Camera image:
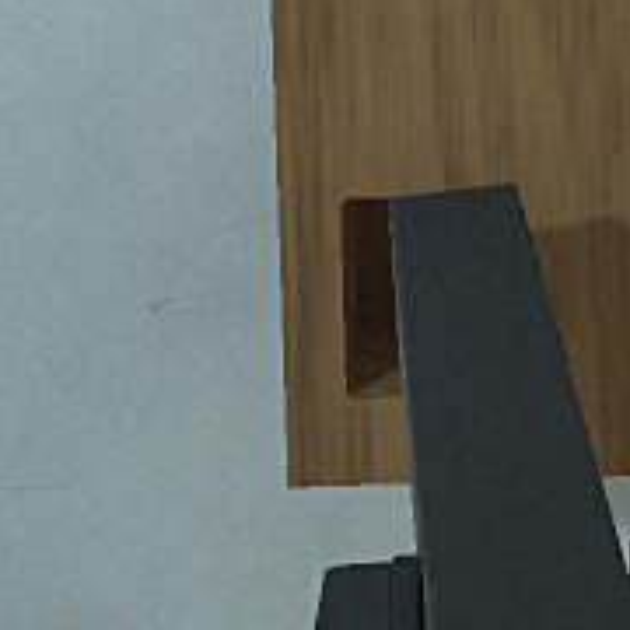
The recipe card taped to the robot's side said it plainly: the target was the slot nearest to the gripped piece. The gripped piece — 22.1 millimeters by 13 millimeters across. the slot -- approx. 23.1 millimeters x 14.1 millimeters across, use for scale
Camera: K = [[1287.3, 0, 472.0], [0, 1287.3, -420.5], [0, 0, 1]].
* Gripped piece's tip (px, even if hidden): [459, 291]
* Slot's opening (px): [407, 297]
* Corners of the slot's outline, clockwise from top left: [340, 198], [469, 194], [474, 394], [346, 399]
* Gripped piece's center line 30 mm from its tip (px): [500, 521]
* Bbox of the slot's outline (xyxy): [340, 194, 474, 399]
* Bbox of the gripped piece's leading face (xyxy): [395, 185, 522, 397]
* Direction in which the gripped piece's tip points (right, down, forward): [-0.12, -0.05, 0.99]
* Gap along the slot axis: 9.9 mm
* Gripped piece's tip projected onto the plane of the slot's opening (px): [458, 234]
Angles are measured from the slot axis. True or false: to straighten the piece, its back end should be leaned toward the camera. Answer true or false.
false
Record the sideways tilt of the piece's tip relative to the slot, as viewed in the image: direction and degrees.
Left, 5.5°
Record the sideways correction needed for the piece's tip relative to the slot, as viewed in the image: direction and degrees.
Right, 5.5°
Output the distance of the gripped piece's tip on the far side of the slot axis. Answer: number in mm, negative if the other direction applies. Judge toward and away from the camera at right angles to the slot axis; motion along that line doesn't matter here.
-7.4
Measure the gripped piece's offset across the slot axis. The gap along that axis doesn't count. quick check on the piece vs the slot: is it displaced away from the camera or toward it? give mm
toward the camera, 7.4 mm
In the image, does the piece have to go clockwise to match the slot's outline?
Yes.
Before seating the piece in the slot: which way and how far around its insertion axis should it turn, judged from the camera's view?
clockwise 2.4°
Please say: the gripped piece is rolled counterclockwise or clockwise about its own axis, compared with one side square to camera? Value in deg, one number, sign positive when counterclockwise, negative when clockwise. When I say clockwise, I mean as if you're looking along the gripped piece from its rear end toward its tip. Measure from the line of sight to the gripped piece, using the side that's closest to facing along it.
-5.9
